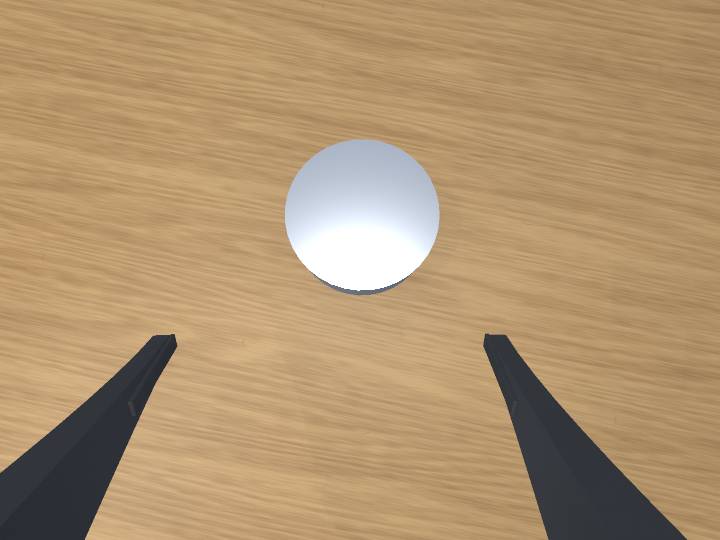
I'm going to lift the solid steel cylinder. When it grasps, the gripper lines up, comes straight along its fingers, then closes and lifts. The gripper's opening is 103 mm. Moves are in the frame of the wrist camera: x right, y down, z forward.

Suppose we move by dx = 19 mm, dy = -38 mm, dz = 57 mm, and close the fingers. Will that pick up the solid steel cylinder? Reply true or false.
true
